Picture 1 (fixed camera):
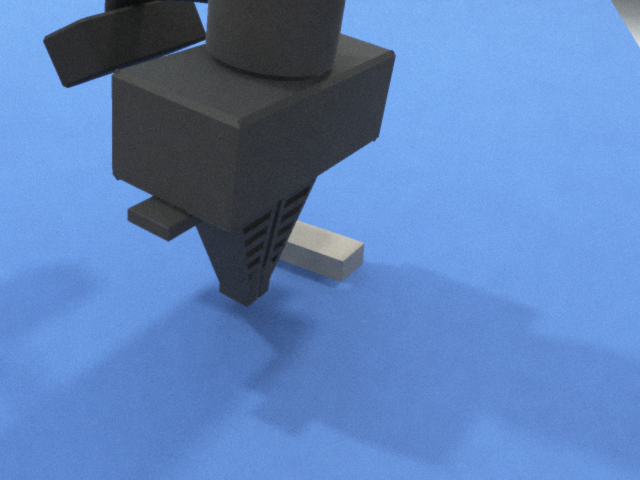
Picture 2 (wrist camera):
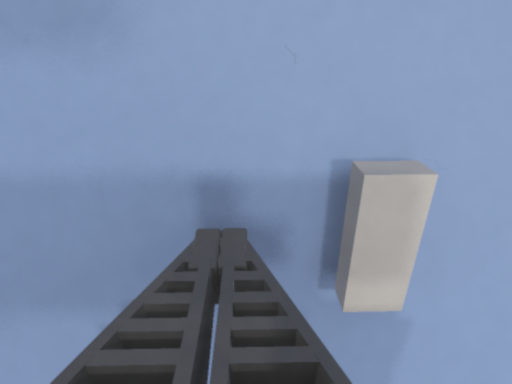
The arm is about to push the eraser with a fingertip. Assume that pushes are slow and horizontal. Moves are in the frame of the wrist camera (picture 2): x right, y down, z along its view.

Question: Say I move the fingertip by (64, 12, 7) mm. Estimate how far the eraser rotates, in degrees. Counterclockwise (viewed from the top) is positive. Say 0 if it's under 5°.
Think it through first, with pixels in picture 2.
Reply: The push goes from (222, 246) to (392, 274).
In picture 2, it goes mostly right.
The center of mass is at (378, 240).
The push's line passes below the center of mass.
Pushing right, below the center of mass, turns it counterclockwise.
Answer: 43
